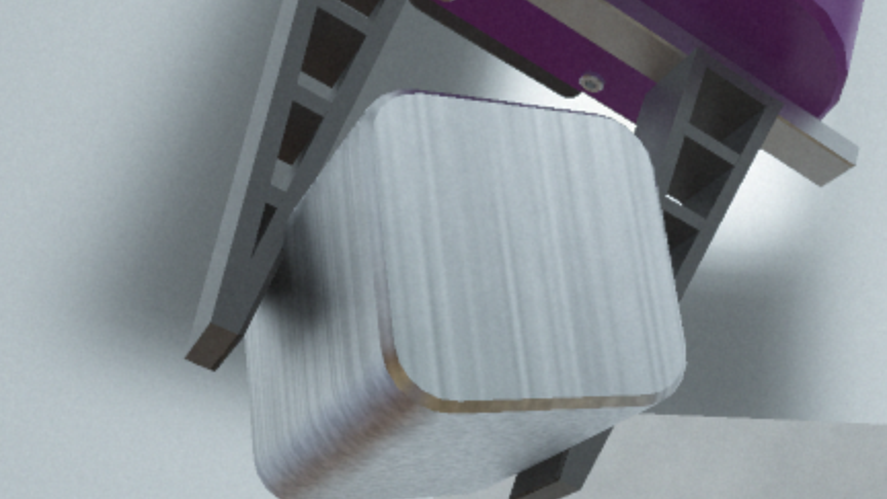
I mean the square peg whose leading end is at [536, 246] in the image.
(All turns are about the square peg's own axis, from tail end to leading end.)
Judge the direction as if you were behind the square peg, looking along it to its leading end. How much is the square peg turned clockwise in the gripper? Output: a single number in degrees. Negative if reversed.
27
